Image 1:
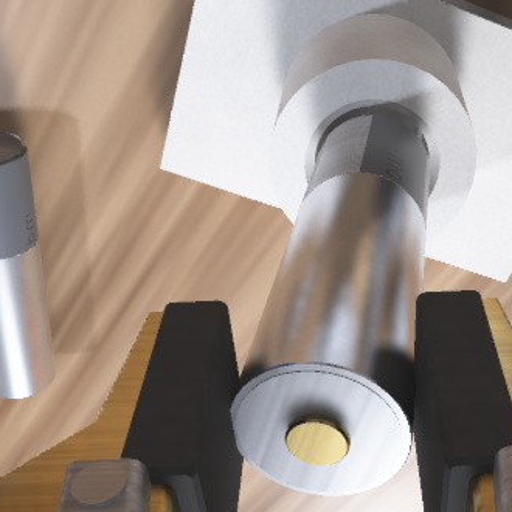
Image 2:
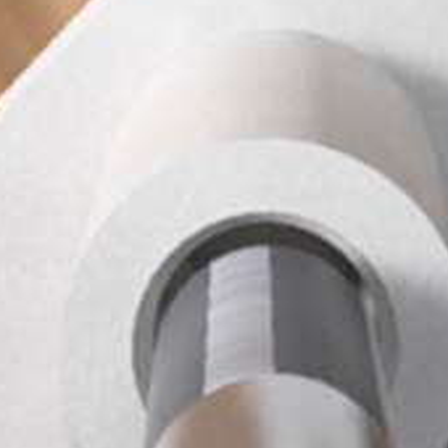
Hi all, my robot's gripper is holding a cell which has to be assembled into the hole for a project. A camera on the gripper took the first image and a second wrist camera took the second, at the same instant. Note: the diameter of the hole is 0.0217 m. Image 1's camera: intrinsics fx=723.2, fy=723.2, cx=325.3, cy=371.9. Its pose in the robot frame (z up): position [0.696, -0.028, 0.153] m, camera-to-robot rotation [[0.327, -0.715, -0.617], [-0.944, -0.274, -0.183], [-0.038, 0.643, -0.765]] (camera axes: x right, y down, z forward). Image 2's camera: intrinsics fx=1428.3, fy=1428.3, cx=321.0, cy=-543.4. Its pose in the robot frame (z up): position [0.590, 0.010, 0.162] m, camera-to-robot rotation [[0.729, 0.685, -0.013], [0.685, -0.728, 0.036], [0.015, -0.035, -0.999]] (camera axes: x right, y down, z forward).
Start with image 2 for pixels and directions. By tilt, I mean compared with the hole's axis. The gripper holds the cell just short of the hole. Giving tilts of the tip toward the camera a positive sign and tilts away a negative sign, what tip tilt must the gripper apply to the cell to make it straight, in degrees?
+5°

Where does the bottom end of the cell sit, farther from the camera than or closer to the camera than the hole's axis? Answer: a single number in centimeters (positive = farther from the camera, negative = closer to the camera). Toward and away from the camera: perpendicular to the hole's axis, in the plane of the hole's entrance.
0.03

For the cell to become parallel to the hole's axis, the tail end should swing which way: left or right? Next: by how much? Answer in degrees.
Left, 2°

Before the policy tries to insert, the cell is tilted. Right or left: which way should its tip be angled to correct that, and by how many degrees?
Right, 2 degrees
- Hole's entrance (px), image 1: (371, 167)
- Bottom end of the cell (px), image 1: (373, 170)
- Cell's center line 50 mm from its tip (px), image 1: (340, 330)
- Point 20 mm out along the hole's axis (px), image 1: (373, 218)
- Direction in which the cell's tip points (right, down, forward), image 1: [0.14, -0.64, 0.76]
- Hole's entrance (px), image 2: (265, 347)
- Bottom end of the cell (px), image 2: (266, 363)
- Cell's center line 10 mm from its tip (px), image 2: (268, 421)
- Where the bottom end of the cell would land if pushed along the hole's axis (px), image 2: (266, 351)
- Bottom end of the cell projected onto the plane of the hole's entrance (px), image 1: (373, 165)

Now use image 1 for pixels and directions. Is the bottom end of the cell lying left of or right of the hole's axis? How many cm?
Right, 0.02 cm
